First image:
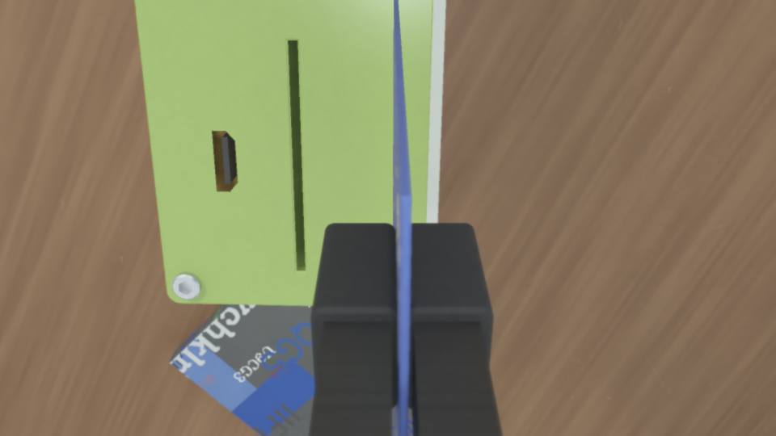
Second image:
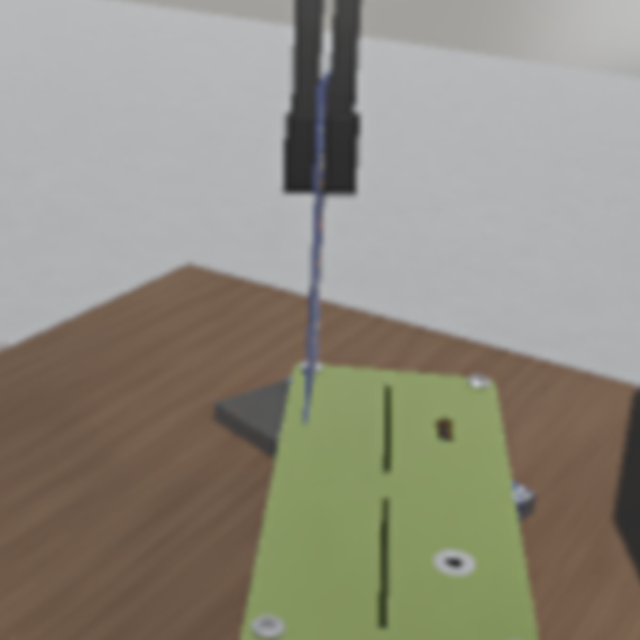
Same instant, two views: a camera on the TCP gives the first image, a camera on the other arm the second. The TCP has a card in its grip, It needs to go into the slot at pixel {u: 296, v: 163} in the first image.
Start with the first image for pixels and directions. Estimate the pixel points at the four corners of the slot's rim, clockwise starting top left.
(287, 41), (297, 41), (305, 270), (296, 270)
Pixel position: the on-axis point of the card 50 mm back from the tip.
(398, 257)
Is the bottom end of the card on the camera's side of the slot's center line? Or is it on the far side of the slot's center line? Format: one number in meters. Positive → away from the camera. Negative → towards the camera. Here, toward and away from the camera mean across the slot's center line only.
-0.0172
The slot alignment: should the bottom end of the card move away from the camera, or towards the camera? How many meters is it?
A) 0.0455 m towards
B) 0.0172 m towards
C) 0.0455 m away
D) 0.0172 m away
D
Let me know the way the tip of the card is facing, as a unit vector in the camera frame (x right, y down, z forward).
[0.00, -0.46, 0.89]
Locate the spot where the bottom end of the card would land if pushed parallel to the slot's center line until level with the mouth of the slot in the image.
(396, 118)
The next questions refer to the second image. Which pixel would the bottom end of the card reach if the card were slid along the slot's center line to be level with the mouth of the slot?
(307, 435)
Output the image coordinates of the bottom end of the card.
(310, 390)
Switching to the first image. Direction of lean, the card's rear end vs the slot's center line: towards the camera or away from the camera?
away
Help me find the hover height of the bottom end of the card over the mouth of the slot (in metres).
0.0144 m
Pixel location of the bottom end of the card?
(395, 133)
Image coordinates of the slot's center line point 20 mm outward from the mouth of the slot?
(282, 190)
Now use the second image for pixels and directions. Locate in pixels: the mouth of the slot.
(387, 424)
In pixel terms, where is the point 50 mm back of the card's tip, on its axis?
(319, 214)
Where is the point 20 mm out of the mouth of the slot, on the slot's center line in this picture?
(394, 363)
